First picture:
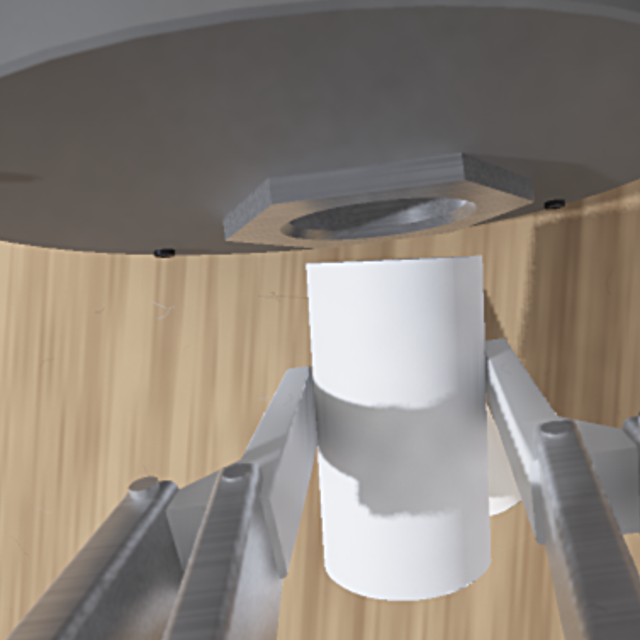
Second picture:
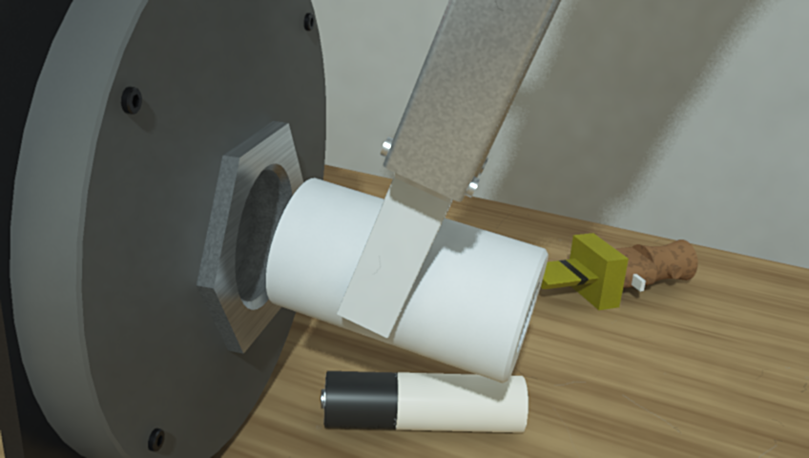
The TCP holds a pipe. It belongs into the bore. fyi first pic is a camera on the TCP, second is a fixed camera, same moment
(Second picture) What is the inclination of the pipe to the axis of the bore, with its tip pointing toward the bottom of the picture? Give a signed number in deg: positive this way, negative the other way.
-8.3

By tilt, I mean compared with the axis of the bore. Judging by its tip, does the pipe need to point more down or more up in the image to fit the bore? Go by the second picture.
down
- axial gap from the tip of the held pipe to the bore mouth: 8.7 mm
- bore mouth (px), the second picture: (266, 236)
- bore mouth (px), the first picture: (378, 221)
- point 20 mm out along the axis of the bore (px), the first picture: (389, 310)
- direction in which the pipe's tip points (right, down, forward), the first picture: [-0.05, -0.99, -0.13]
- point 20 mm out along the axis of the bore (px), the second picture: (330, 247)
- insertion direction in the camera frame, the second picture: [-0.97, -0.15, 0.20]
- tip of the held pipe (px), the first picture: (394, 259)
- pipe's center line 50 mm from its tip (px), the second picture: (456, 293)
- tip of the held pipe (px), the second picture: (297, 241)
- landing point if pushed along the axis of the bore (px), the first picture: (389, 220)

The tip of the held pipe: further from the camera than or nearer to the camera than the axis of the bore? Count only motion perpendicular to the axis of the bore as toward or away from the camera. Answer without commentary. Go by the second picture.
further

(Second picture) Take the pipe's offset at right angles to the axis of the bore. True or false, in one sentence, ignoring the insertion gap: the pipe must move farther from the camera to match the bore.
False, it must not move farther from the camera.

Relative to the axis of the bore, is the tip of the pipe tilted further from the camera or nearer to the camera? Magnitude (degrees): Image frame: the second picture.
further, 0.8 deg

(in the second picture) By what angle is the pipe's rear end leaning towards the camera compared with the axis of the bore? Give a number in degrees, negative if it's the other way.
0.8
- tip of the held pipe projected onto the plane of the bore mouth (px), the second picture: (269, 237)

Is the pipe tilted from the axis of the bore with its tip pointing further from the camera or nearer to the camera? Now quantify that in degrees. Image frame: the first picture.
nearer, 7.3 deg
